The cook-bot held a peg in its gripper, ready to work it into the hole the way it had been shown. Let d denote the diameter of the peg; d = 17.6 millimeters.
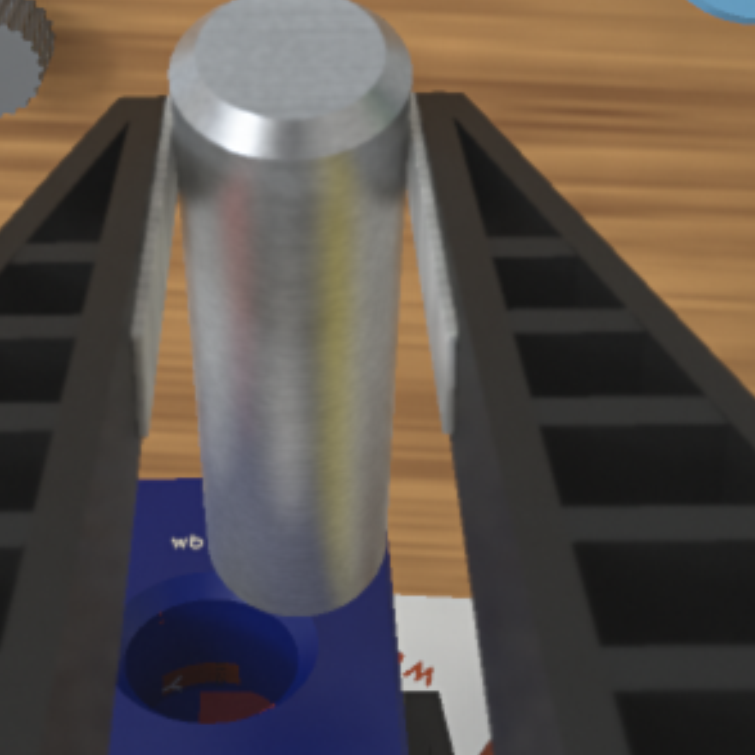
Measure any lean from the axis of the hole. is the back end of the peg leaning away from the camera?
no
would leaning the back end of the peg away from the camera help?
yes
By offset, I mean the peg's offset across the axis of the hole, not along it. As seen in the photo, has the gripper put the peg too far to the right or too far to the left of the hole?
It has put it too far to the right.
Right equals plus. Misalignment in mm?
8.7 mm
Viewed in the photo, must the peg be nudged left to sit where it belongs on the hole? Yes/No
Yes
